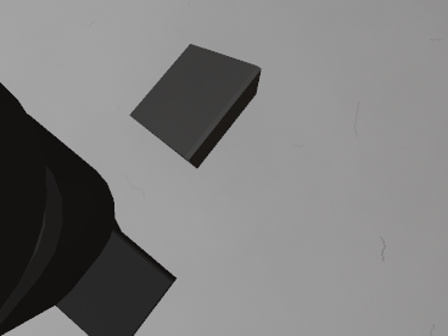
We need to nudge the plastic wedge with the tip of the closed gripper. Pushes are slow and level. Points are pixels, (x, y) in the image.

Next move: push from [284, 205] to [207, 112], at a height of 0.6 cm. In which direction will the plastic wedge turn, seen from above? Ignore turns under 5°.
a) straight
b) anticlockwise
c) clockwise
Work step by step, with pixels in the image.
In the image, it goes mostly up.
The center of mass is at [201, 106].
The push's line passes through the center of mass.
Pushing up, through the center of mass, slides it with almost no turn.
Answer: a
